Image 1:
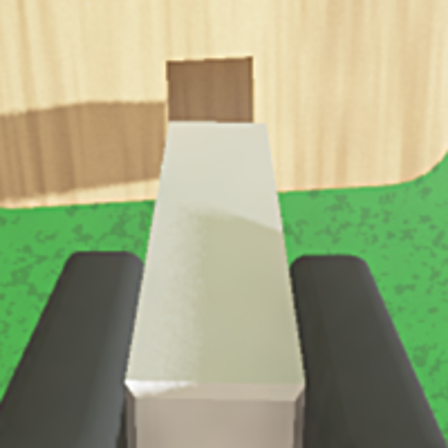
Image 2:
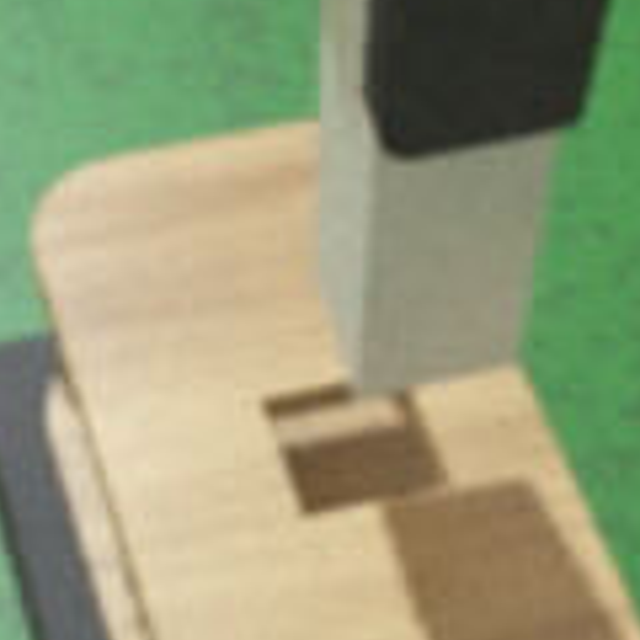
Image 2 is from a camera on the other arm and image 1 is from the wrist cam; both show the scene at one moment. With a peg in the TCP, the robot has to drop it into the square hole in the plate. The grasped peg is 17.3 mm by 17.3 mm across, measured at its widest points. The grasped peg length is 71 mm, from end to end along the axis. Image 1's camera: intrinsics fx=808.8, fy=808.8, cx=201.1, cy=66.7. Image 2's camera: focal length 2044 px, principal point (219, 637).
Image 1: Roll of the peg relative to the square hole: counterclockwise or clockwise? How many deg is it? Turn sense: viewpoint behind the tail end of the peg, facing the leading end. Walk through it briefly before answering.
Across its leading end, its midline runs from (175, 164) to (259, 165)
Matched to the square hole, that would run from (175, 165) to (259, 163)
So it's rolled about 2° clockwise
Answer: 2 degrees clockwise
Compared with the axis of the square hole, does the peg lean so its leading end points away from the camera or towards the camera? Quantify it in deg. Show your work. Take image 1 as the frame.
Leading end at (217, 164)
50 mm back along its center line: (215, 331)
If it were straight, that would be at (249, 349)
The difference has a component of 22.0 px towards the camera
At about 6.59 px/mm, that's 22.0 / 6.59 = 3.3 mm
Its tail end leans asin(3.3 / 50) = 4° that way, so its leading end points away from the camera
Answer: 4 degrees away
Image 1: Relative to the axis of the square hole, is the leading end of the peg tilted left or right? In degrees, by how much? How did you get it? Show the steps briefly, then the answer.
Leading end at (217, 164)
50 mm back along its center line: (215, 331)
If it were straight, that would be at (249, 349)
The difference has a component of 29.8 px left
At about 8.06 px/mm, that's 29.8 / 8.06 = 3.7 mm
Its tail end leans asin(3.7 / 50) = 4° that way, so its leading end points right
Answer: 4 degrees right
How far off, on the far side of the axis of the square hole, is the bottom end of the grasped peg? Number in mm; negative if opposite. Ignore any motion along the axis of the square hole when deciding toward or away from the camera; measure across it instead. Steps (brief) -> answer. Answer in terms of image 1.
Image 1: leading end at (217, 164), square hole at (210, 99)
Image 2: leading end at (413, 323), square hole at (354, 441)
Let g be the gap along the axis, d the offset away from image 1's camera, and s the offset to the right in image 1
s ≈ -0.9 mm
In image 1 it looks 12.0 mm out along the axis: 0.39 g + 0.92 d + 0.01 s = 12.0
In image 2 it looks 13.0 mm out along the axis: 0.62 g + 0.39 d + 0.68 s = 13.0
Solving: g = 18.7 mm, d = 5.1 mm
Answer: 5.1
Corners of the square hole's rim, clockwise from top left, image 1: (165, 60), (253, 56), (254, 136), (169, 141)
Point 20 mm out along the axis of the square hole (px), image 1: (218, 142)
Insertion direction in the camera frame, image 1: [-0.06, -0.35, 0.94]
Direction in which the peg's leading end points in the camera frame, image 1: [0.02, -0.30, 0.95]
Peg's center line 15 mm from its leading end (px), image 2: (422, 234)
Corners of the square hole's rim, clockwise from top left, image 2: (258, 399), (403, 368), (452, 484), (303, 518)
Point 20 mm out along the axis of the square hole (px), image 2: (367, 323)
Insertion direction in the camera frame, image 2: [-0.01, 0.54, 0.84]
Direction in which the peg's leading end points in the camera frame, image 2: [0.02, 0.46, 0.89]
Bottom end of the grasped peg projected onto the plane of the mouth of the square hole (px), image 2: (398, 433)
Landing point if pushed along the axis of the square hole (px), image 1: (210, 122)
